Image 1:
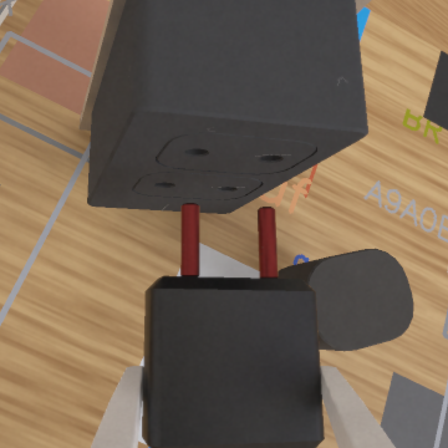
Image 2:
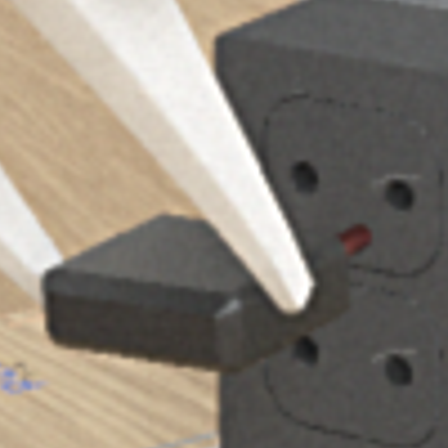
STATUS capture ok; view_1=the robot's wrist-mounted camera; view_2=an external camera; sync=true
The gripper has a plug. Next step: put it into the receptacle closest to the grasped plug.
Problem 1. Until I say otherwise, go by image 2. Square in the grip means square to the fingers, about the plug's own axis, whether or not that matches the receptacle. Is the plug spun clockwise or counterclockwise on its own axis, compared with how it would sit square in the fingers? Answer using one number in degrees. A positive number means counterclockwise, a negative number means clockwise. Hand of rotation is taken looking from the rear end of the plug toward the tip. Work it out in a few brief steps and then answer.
Across its tip, its midline runs from (314, 216) to (315, 240)
Square in the fingers, that would run from (312, 216) to (317, 240)
So it's rolled about 12° clockwise
So: -12
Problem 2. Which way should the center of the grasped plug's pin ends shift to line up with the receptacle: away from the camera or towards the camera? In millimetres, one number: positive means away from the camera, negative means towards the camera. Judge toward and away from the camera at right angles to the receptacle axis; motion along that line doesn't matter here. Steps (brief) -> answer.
Image 2: tip at (314, 228), receptacle at (351, 187)
Image 1: tip at (228, 206), receptacle at (234, 156)
Let g be the gap along the axis, d the offset away from image 2's camera, and s the offset downward in image 2
s ≈ 3.5 mm
In image 2 it looks 8.6 mm out along the axis: 0.59 g + 0.81 d = 8.6
In image 1 it looks 12.0 mm out along the axis: 0.95 g + 0.06 d + 0.29 s = 12.0
Solving: g = 11.4 mm, d = 2.3 mm
So: -2.3
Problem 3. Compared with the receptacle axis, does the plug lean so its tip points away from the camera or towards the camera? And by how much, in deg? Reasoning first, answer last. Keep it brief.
If it were straight, the plug would be seen about 37° from end-on
It's seen about 37° from end-on
Its rear end leans 37 - 37 = 0°
So: 0°
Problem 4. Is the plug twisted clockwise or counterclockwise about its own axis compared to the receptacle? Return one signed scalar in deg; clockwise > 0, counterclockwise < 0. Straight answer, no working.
-4
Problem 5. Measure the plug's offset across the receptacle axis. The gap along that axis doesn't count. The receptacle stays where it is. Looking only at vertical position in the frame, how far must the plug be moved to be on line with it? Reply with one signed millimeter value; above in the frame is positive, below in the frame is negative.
+3.5 mm
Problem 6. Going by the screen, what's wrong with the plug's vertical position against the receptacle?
It's low
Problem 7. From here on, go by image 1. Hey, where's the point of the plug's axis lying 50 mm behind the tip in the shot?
(232, 433)
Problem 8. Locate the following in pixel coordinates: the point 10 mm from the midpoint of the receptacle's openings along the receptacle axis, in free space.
(235, 196)
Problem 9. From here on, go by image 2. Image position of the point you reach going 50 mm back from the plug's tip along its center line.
(143, 319)
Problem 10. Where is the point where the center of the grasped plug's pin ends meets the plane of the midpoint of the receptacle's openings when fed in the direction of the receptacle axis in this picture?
(350, 210)
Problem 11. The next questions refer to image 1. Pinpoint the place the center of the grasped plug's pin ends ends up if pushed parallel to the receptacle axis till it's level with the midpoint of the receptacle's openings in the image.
(227, 161)
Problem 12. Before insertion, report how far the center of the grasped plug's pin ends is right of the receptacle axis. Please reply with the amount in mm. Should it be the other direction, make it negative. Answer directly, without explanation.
-1.6
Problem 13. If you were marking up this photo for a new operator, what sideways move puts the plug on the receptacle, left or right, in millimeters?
Right, 1.6 mm
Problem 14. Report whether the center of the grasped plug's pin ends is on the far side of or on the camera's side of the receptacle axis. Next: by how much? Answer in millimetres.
Far side, 3.9 mm
